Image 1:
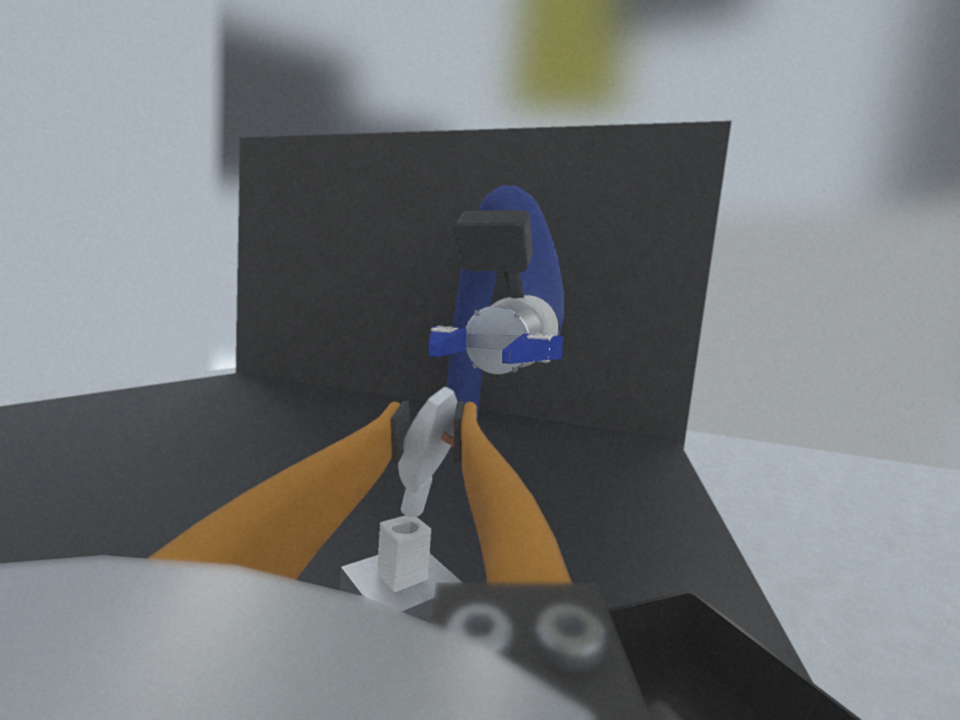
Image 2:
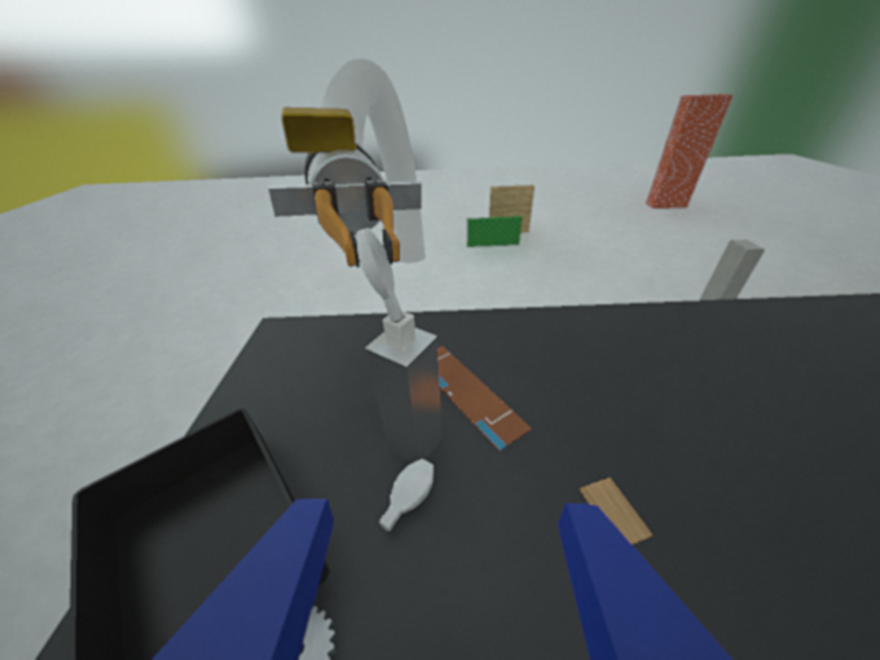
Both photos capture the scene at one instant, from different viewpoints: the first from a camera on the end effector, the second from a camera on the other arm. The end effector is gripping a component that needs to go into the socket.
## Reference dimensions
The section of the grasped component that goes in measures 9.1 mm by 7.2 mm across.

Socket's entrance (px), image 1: [405, 526]
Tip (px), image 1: [411, 507]
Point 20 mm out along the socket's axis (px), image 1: [409, 475]
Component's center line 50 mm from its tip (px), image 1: [438, 406]
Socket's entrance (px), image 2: [398, 317]
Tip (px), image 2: [397, 318]
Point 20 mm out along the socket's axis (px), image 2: [394, 290]
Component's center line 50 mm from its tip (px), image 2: [366, 237]
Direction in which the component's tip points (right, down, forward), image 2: [0.32, 0.90, 0.31]
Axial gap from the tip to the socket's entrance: 4.4 mm
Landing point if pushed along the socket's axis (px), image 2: [398, 323]
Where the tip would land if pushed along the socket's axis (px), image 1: [411, 518]
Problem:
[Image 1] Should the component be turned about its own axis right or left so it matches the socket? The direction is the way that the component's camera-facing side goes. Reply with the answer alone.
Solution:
Left
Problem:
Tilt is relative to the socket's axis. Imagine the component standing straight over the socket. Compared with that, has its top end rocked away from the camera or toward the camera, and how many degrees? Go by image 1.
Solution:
Toward the camera, 24 degrees.
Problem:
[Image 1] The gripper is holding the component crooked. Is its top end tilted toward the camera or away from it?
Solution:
toward
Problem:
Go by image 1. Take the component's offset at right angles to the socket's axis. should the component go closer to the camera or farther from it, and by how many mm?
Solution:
closer to the camera, 6.0 mm
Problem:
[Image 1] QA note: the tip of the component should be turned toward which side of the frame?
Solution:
Right
